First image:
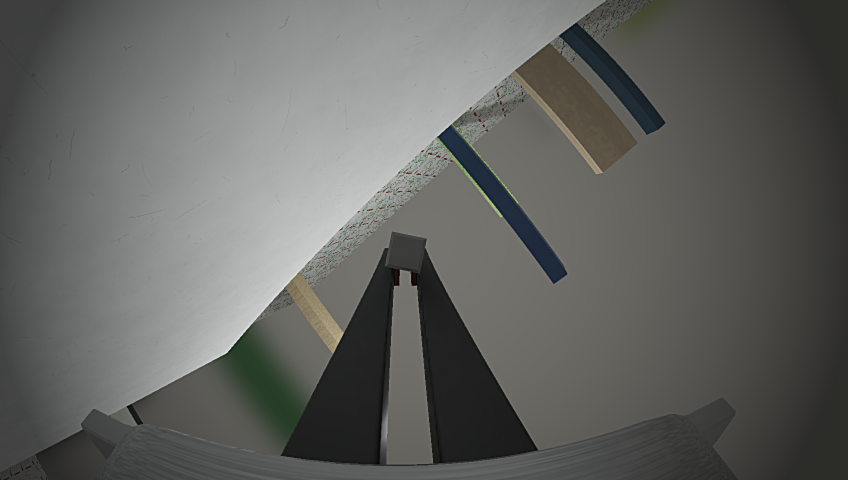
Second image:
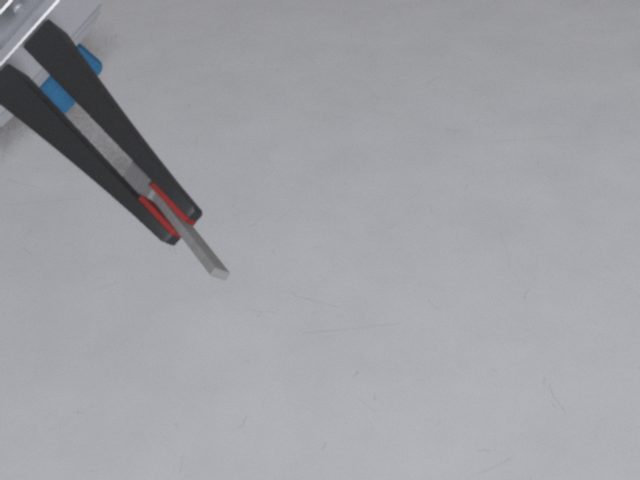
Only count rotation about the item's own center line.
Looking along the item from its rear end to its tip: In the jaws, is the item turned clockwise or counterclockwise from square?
clockwise

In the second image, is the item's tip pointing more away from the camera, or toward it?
toward

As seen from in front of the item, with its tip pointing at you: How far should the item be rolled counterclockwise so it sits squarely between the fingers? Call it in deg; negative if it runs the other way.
-12
